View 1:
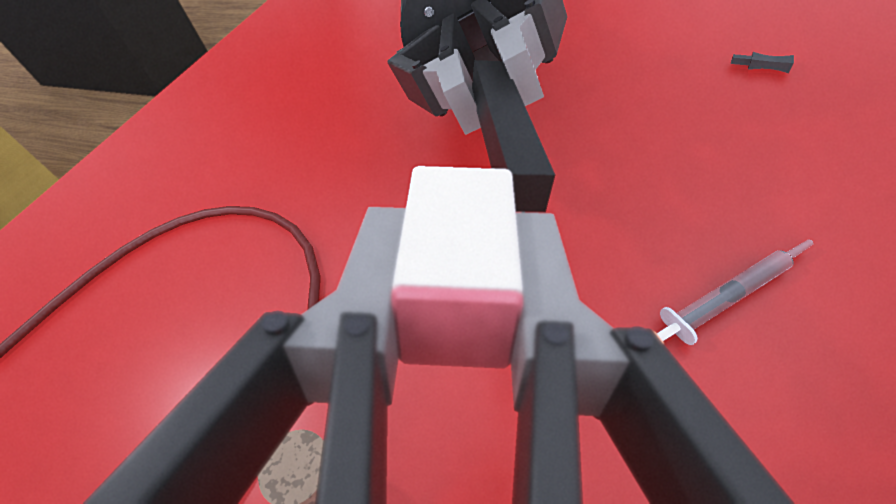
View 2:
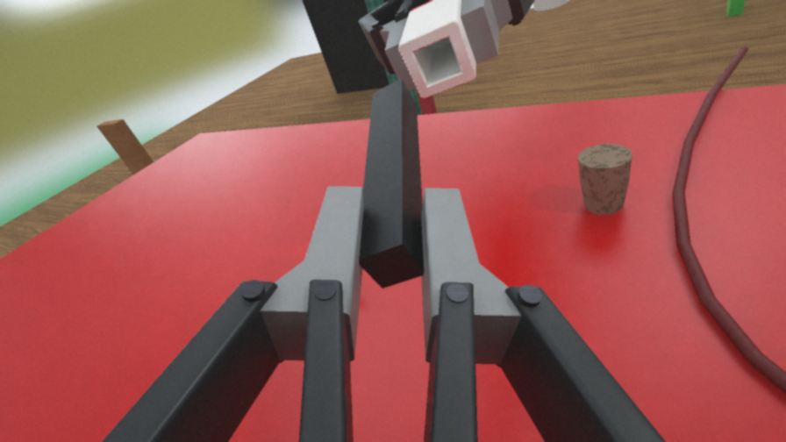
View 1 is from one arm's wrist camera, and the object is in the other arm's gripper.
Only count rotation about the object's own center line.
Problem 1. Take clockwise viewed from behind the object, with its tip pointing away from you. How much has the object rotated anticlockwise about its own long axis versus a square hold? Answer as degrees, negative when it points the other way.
30
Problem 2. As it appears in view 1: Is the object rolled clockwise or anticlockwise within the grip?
Clockwise
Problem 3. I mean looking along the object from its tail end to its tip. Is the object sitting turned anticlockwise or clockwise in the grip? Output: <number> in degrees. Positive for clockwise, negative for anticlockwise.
-30
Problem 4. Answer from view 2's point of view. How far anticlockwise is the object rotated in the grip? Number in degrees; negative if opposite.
30
